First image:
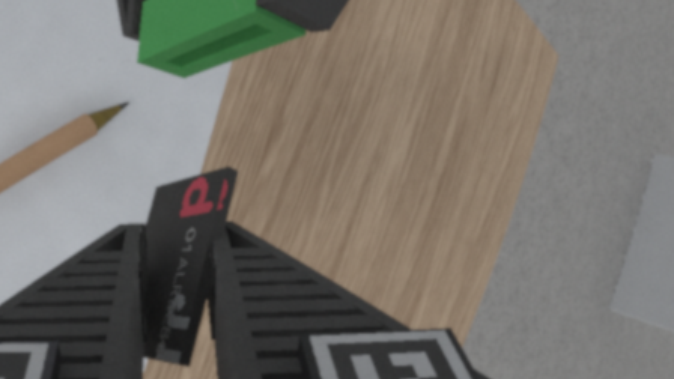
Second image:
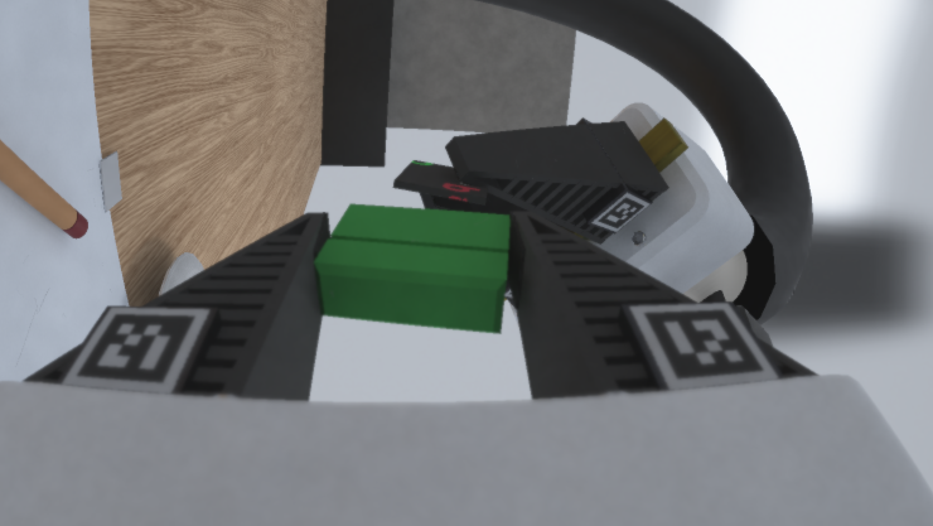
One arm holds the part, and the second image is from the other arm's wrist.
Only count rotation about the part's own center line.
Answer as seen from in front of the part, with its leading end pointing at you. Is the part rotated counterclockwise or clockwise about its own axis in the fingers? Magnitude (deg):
Counterclockwise, 31°
